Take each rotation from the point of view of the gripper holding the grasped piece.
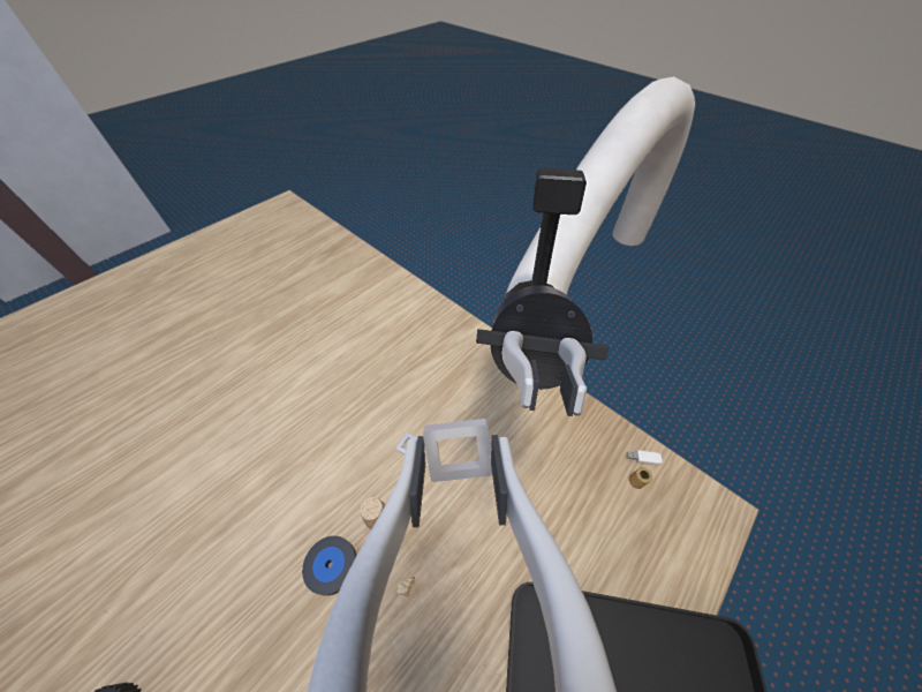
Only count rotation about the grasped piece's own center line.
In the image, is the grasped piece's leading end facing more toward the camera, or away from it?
Away
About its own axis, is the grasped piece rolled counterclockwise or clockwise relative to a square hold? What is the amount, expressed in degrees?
5° counterclockwise
